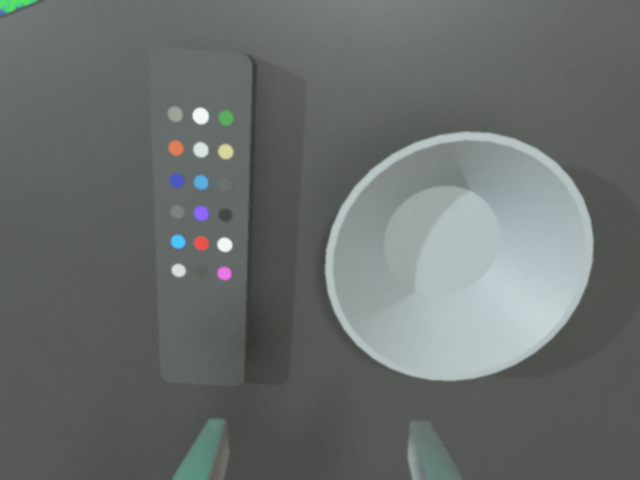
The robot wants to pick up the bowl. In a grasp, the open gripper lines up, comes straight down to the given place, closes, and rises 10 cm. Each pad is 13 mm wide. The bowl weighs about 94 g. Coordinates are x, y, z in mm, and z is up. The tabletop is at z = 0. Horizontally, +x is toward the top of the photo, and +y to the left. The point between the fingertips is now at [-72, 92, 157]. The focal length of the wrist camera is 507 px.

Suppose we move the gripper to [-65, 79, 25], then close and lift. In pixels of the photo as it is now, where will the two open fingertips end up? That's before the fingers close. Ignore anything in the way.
[298, 242] and [392, 243]

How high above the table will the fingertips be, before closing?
25 mm

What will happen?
It swings in the fingers, since they grip too far from its center of mass.

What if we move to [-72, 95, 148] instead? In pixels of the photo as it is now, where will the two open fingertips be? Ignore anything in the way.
[223, 413] and [393, 414]
